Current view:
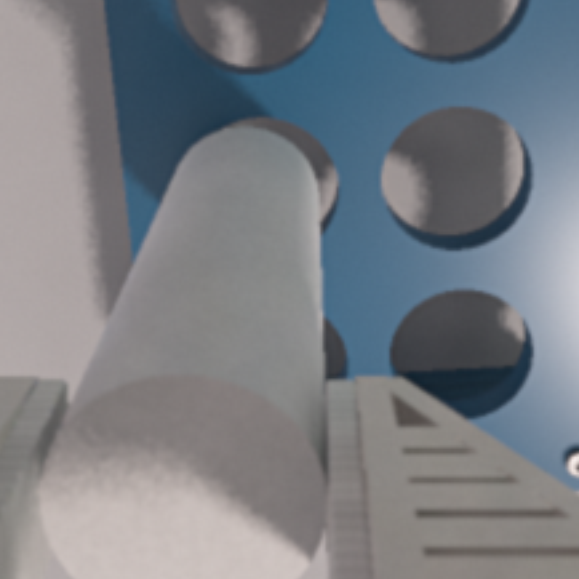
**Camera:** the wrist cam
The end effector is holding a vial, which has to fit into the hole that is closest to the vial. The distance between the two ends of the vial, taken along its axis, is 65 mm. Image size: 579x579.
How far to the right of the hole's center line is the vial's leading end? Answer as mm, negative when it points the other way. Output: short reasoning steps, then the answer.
Tip at (245, 195), hole at (263, 190)
Gap along the axis ≈ 1.8 mm
Pushed straight in, it lands at (246, 190)
Its miss has a component of 16.6 px to the left
Scale that way ≈ 7.25 px/mm
Offset = 16.6 / 7.25 = 2.3 mm
So: -2.3
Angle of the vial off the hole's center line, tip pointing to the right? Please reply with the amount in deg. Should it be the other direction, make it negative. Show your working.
Tip at (245, 195)
50 mm back along its center line: (206, 390)
If it were straight, that would be at (206, 390)
The difference has a component of 0.0 px to the left
At about 11.92 px/mm, that's 0.0 / 11.92 = 0.0 mm
Its back end leans asin(0.0 / 50) = 0° that way
So: 0
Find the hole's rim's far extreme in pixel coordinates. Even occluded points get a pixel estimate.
(251, 260)
